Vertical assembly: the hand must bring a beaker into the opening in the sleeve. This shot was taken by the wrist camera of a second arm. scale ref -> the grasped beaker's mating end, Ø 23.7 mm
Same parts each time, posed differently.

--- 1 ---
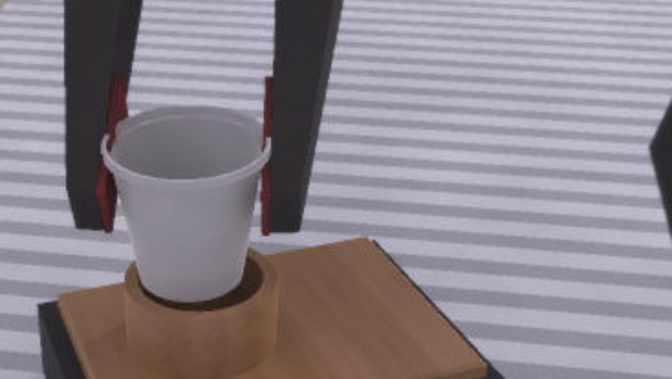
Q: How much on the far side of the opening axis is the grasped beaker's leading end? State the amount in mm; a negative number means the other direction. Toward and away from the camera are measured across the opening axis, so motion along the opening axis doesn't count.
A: 0.5

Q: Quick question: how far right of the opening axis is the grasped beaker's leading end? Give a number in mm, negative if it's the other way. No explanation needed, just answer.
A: -2.1
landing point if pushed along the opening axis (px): (191, 276)
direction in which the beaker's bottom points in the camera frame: [0.00, 0.89, 0.46]
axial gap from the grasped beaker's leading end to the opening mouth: 1.1 mm

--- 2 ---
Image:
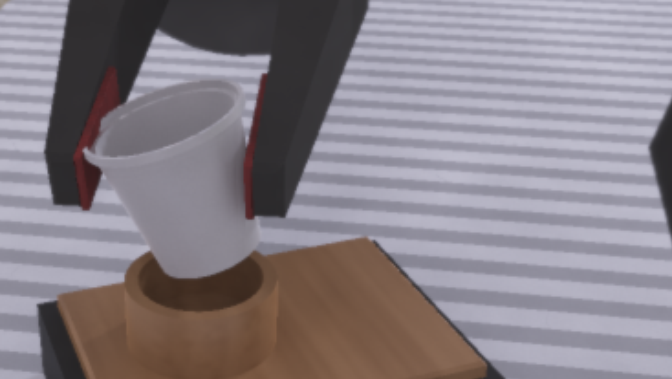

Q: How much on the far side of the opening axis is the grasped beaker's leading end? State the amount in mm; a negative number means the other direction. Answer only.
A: -1.0

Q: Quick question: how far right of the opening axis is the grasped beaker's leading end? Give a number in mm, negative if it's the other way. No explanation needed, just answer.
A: 2.5
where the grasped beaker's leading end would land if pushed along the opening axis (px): (211, 279)
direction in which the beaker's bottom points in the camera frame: [0.30, 0.87, 0.39]
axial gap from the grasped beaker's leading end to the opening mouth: 8.0 mm
